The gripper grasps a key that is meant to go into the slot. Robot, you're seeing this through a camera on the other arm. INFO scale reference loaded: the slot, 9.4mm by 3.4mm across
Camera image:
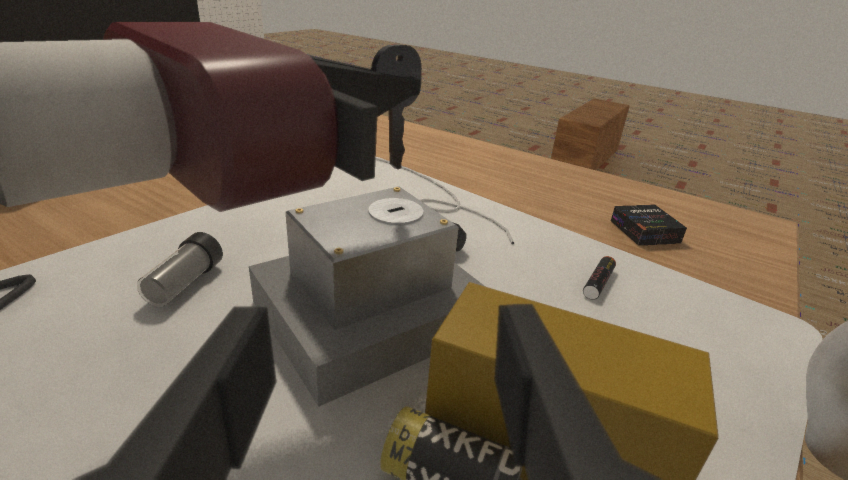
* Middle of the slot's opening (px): (396, 209)
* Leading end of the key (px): (397, 168)
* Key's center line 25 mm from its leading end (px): (397, 118)
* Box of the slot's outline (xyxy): [386, 206, 405, 212]
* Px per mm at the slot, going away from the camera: 0.8
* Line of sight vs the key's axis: 72 deg
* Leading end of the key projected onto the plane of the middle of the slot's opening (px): (396, 209)
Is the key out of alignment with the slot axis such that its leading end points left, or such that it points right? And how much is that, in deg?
3 deg right
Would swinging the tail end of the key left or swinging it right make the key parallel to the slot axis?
Right
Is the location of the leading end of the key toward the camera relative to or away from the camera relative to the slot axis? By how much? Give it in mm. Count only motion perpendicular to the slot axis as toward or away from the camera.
0.0 mm
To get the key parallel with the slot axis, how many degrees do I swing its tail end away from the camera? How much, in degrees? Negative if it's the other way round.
-4
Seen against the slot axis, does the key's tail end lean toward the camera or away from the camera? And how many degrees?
4 deg away
